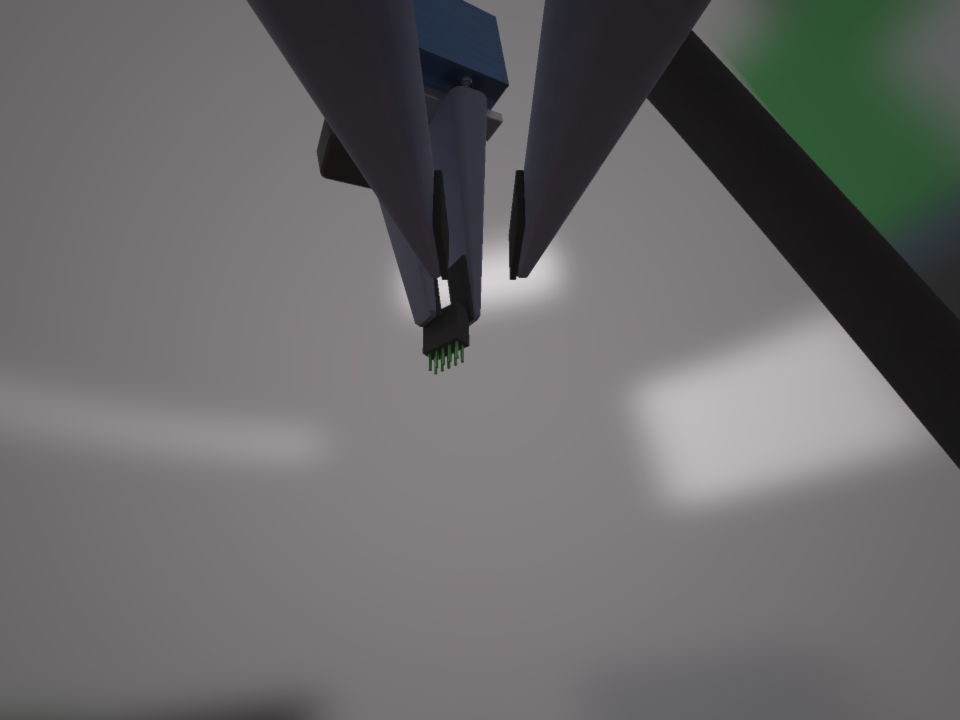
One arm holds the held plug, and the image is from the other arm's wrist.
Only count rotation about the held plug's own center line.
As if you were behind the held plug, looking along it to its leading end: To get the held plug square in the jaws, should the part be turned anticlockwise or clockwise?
Clockwise
